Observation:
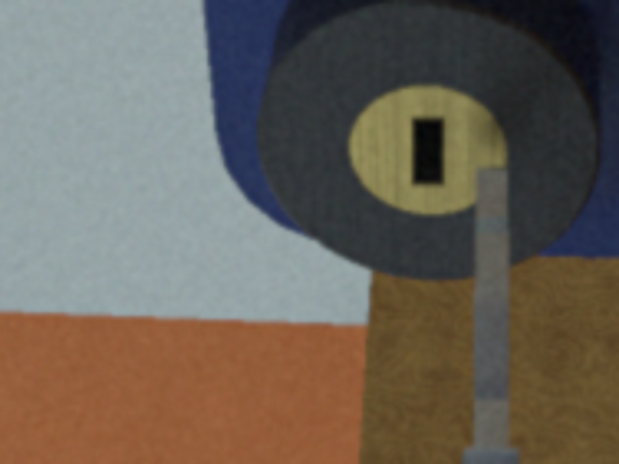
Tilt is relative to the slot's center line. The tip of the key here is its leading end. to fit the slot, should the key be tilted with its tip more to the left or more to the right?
right
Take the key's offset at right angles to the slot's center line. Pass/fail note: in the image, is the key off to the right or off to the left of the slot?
Off to the right
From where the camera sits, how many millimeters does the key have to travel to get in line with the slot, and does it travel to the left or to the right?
5.2 mm, to the left
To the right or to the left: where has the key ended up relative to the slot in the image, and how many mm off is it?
To the right, 5.2 mm
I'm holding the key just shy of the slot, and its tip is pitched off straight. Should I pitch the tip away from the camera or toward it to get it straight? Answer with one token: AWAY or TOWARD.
AWAY
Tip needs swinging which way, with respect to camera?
Away from the camera.
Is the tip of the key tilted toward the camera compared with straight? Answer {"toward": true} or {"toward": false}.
{"toward": true}
